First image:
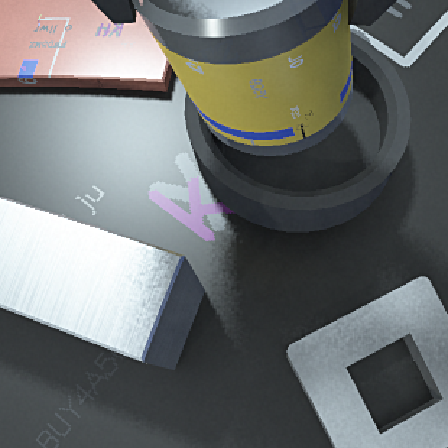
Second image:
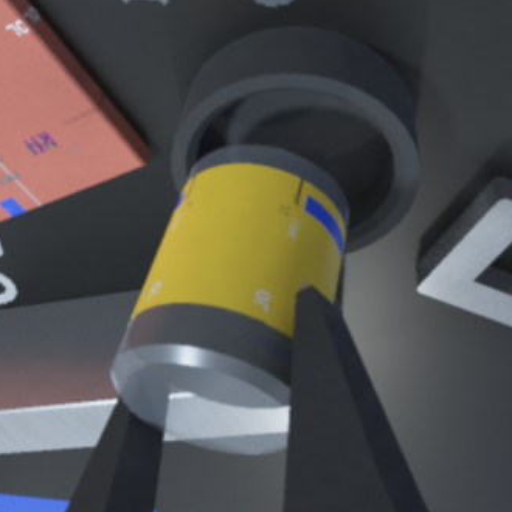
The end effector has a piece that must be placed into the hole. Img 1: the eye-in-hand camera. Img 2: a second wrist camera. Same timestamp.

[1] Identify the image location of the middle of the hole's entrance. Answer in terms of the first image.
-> (298, 105)
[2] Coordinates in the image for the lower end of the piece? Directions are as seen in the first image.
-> (275, 92)
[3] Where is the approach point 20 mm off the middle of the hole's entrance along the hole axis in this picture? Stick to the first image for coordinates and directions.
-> (303, 59)
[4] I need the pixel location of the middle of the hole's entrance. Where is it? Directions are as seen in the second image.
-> (293, 177)
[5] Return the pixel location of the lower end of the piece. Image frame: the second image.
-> (268, 197)
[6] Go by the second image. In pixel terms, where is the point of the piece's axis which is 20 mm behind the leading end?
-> (246, 272)
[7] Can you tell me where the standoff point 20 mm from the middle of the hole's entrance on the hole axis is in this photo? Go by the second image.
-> (286, 245)
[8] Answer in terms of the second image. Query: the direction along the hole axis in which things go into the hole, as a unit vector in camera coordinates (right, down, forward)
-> [0.10, -0.64, 0.76]
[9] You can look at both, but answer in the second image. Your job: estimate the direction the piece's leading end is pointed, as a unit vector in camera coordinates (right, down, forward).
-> [0.23, -0.69, 0.68]
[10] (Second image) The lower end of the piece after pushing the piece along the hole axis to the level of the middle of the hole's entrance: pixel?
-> (270, 184)
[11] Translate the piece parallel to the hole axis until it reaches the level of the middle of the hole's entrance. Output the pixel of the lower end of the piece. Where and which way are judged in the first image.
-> (275, 100)
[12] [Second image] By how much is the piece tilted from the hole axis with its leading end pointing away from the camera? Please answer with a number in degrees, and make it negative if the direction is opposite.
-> -6
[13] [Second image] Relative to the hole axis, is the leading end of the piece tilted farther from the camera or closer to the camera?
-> Closer
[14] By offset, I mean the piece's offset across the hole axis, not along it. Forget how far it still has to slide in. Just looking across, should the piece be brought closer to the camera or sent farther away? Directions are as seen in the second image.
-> closer
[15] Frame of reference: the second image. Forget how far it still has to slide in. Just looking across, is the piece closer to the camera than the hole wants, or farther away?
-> farther away
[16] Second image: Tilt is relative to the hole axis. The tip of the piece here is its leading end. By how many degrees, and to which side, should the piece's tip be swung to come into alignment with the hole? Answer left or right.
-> 7 degrees, left
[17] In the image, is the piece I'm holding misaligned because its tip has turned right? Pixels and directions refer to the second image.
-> Yes
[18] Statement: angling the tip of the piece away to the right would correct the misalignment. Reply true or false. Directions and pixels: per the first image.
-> false
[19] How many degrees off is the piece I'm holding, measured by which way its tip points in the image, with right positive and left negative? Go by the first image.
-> 9°
